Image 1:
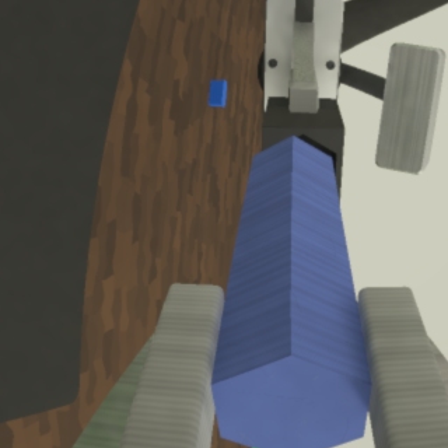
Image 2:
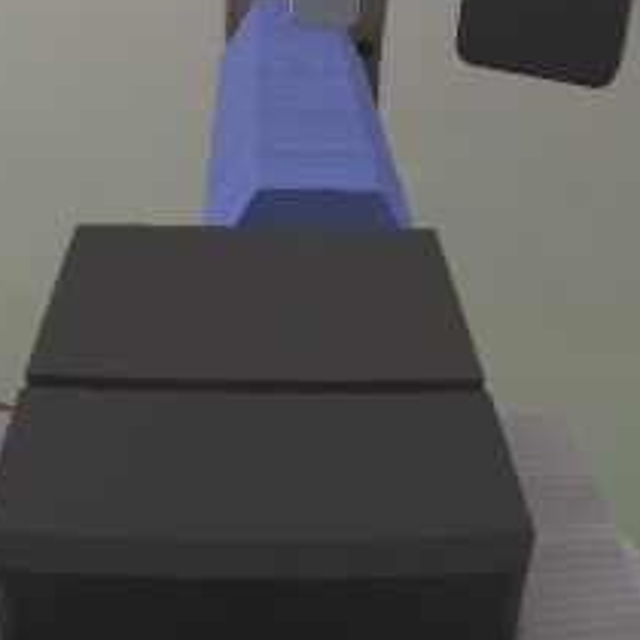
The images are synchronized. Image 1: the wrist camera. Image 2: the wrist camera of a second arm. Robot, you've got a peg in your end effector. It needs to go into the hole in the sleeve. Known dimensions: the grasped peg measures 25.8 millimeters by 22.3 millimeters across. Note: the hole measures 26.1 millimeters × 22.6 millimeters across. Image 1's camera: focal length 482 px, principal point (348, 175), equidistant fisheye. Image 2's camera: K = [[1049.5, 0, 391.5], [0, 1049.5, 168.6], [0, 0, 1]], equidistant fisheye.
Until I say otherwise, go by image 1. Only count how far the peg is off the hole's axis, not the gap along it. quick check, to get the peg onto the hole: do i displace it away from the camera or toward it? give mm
away from the camera, 6.7 mm
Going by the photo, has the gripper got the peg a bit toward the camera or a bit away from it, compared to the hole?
A bit toward the camera, 6.7 mm.
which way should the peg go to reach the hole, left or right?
right
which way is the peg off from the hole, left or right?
left
